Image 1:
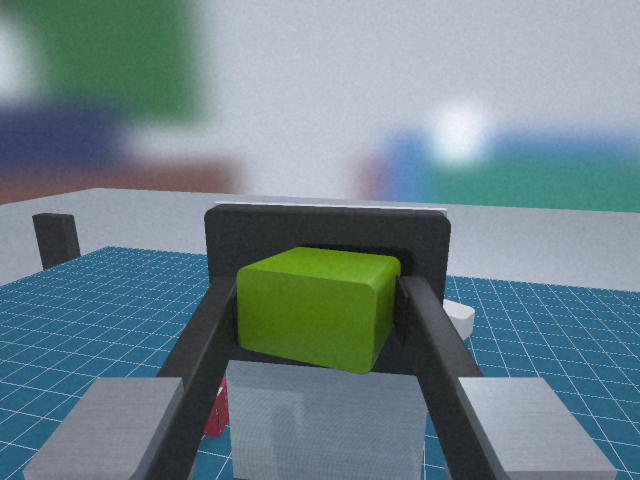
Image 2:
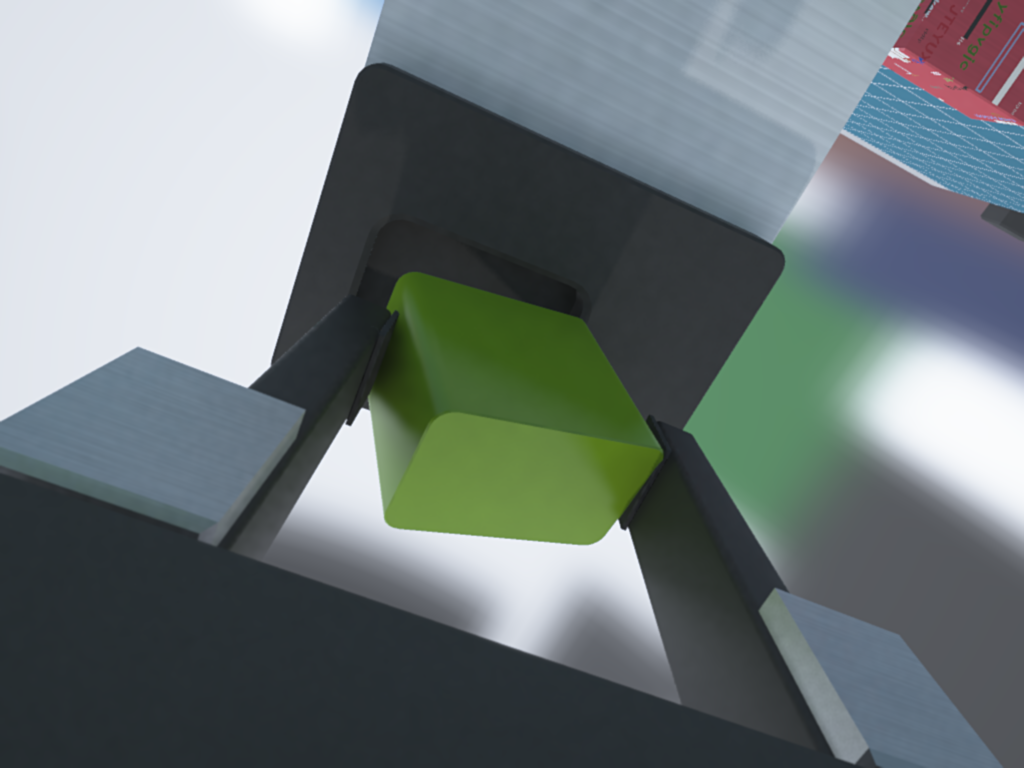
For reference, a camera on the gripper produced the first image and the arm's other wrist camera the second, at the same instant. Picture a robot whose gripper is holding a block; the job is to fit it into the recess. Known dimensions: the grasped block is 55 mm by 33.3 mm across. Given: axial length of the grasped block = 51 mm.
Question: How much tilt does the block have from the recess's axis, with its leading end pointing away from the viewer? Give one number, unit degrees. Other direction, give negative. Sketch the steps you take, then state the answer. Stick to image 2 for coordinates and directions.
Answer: Leading end at (478, 347)
50 mm back along its center line: (528, 484)
If it were straight, that would be at (490, 450)
The difference has a component of 43.1 px away from the viewer
At about 4.0 px/mm, that's 43.1 / 4.0 = 10.8 mm
Its rear end leans asin(10.8 / 50) = 12° that way, so its leading end points toward the viewer
=> -12
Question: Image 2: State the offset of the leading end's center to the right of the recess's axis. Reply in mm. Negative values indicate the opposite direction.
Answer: 2.5
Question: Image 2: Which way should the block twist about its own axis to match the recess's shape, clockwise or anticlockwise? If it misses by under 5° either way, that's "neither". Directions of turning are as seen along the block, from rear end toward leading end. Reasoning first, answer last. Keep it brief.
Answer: Across its leading end, its midline runs from (379, 323) to (563, 367)
Matched to the recess, that would run from (379, 323) to (563, 367)
So it's rolled about 0°
=> neither
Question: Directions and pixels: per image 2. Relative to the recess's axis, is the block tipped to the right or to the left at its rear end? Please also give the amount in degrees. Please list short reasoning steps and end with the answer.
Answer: Leading end at (478, 347)
50 mm back along its center line: (528, 484)
If it were straight, that would be at (490, 450)
The difference has a component of 36.1 px to the right
At about 4.87 px/mm, that's 36.1 / 4.87 = 7.4 mm
Its rear end leans asin(7.4 / 50) = 9° that way, so its leading end points to the left
=> 9° right
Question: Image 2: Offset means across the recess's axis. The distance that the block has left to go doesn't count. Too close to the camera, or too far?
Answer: Too far.
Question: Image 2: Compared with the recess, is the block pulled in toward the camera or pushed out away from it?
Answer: Pushed out
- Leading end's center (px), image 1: (342, 284)
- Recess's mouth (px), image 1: (352, 284)
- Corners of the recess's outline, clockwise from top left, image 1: (294, 246), (415, 251), (409, 322), (295, 315)
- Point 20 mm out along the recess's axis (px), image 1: (350, 301)
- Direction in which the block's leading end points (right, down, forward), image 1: [0.36, -0.14, 0.92]
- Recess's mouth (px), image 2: (466, 319)
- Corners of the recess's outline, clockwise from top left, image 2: (384, 212), (593, 296), (535, 409), (339, 342)
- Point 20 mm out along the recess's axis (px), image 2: (469, 349)
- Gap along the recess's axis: 8.0 mm
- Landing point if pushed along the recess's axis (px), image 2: (477, 335)
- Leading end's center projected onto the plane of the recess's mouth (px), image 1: (343, 278)
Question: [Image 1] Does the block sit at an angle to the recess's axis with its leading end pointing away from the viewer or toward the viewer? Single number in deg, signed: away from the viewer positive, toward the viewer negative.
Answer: 6
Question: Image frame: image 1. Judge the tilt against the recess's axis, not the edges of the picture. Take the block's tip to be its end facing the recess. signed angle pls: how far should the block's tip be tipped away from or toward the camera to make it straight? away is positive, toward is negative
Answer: -6°
